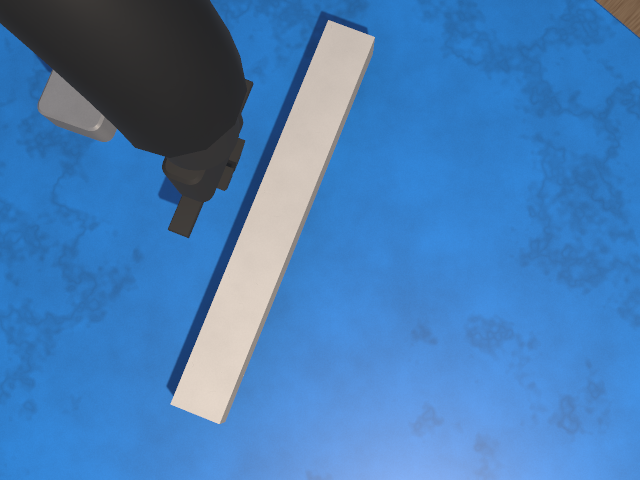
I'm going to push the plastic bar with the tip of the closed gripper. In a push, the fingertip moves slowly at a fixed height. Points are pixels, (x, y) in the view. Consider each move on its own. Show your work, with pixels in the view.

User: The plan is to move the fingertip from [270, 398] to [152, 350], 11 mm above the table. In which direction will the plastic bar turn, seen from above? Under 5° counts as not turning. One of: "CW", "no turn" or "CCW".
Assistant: Center of mass: [277, 219]
Looking along the push, its line passes 113 mm left of the center of mass.
Pushing on the left turns it clockwise.
Answer: CW

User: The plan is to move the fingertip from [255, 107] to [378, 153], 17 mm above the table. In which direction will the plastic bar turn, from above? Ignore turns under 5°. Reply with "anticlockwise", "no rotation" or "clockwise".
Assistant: Center of mass: [277, 219]
Looking along the push, its line passes 68 mm left of the center of mass.
Pushing on the left turns it clockwise.
Answer: clockwise

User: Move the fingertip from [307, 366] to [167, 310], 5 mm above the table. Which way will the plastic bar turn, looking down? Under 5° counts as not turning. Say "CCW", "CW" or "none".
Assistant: Center of mass: [277, 219]
Looking along the push, its line passes 85 mm left of the center of mass.
Pushing on the left turns it clockwise.
Answer: CW
